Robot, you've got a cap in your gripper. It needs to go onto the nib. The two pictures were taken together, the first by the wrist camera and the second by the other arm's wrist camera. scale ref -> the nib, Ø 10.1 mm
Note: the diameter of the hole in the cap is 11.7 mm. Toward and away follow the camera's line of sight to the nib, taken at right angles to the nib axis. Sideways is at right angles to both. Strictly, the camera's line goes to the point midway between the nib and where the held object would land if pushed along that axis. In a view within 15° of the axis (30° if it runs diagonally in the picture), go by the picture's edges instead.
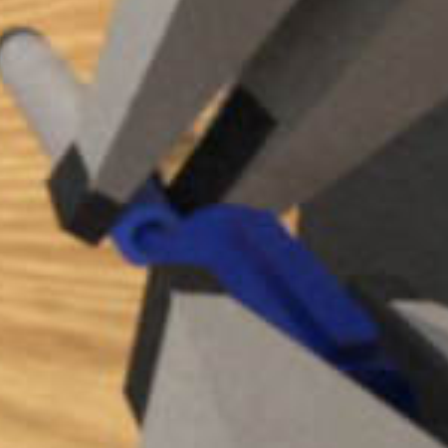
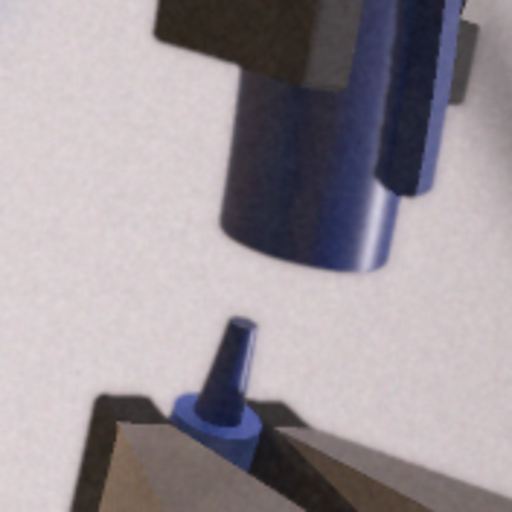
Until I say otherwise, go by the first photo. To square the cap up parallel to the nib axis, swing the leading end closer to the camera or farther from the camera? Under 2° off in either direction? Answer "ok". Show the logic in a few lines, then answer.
If it were straight, the cap would be seen about 33° from end-on
It's seen about 36° from end-on
Its back end leans 36 - 33 = 3° farther from the camera, so its leading end points closer to the camera
So: Farther
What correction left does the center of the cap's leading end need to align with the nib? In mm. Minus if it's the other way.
4.6
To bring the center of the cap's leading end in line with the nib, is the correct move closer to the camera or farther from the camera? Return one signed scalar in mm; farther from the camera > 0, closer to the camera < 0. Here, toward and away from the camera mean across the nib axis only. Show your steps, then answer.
The first photo: leading end at (216,264), nib at (171,268)
The second photo: leading end at (302,243), nib at (243,321)
Let g be the gap along the axis, d the offset away from the first photo's camera, and s the offset to the right in the first photo
s ≈ 4.6 mm
In the first photo it looks 2.7 mm out along the axis: 0.52 g + 0.85 d - 0.03 s = 2.7
In the second photo it looks 7.7 mm out along the axis: 0.94 g - 0.07 d - 0.33 s = 7.7
Solving: g = 9.6 mm, d = -2.5 mm
So: 2.5
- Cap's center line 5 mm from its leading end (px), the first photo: (232,286)
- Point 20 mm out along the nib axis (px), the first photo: (225,349)
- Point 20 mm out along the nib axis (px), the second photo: (291,106)
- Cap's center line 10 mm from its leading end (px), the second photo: (322,125)
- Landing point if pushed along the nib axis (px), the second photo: (275,347)
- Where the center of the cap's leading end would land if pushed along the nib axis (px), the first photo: (190,231)
